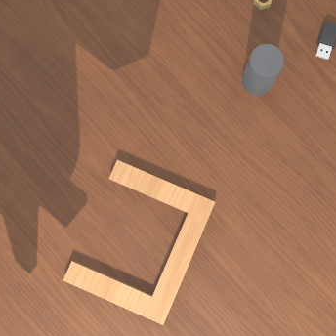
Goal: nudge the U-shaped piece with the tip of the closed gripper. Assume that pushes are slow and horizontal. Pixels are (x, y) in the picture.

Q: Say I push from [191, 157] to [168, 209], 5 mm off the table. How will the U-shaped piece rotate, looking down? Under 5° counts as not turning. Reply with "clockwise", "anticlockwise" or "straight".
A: straight
